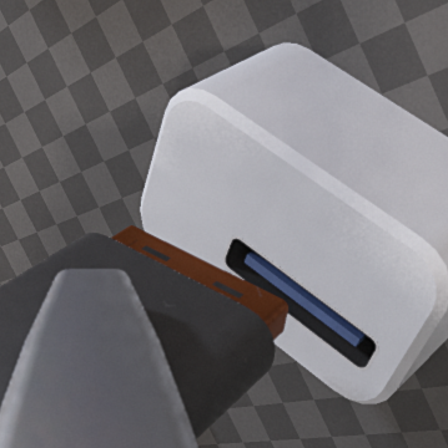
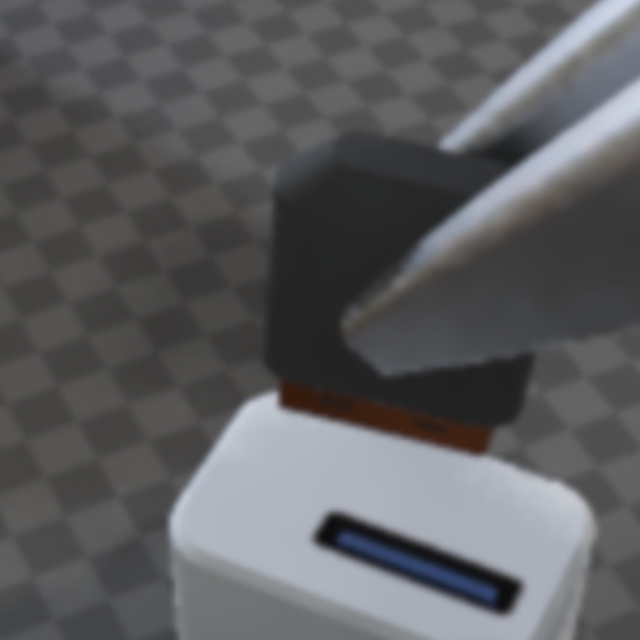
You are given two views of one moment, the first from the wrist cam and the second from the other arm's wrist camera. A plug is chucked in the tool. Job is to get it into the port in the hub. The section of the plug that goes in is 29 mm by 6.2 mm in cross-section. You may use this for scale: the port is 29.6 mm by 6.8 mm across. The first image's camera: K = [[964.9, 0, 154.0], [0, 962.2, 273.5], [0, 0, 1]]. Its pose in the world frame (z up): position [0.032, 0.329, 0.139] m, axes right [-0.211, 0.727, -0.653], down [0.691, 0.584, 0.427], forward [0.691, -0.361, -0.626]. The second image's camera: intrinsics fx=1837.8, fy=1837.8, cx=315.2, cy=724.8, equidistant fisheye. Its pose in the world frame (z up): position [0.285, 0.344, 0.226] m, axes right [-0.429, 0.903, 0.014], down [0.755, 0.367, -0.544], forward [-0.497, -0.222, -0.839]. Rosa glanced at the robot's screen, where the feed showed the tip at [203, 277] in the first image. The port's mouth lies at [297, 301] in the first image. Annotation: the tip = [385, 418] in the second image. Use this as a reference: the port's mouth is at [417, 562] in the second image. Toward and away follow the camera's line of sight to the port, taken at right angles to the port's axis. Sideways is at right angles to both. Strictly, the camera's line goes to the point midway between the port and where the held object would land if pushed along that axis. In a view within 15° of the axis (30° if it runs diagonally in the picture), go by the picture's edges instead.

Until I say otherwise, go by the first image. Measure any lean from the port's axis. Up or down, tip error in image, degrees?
Up 2°
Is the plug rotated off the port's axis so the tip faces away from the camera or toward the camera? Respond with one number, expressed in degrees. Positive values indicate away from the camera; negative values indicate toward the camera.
3
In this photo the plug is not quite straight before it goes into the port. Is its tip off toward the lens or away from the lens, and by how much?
Away from the lens, 3°
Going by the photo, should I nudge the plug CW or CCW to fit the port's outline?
Nudge it 11° CW.
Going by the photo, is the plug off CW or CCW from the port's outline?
It's off 11° CCW.
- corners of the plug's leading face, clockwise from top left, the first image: [128, 222], [290, 301], [283, 335], [126, 255]
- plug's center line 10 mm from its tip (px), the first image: [163, 307]
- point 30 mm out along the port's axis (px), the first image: [179, 395]
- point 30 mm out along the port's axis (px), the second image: [431, 413]
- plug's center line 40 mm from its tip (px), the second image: [422, 189]
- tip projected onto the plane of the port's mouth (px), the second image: [380, 498]
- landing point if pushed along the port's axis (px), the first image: [268, 232]
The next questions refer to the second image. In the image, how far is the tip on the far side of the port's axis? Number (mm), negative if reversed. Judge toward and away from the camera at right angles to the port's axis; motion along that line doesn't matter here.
11
